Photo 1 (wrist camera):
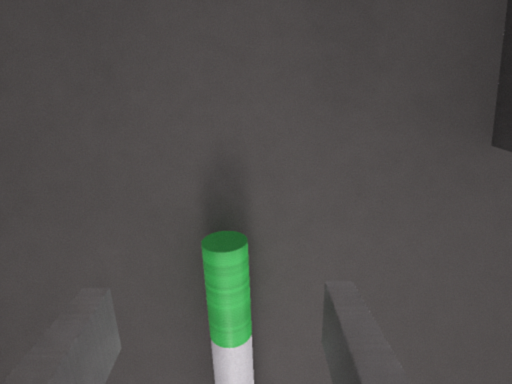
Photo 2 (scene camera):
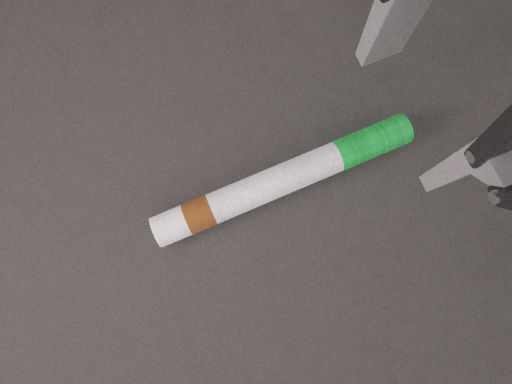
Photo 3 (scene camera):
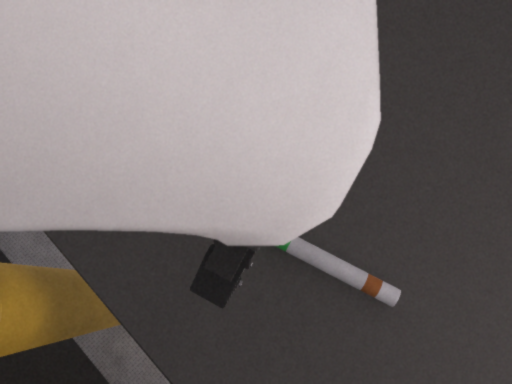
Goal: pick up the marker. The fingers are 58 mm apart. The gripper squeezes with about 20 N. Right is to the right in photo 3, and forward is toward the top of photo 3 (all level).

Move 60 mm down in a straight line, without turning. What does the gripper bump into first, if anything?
The table
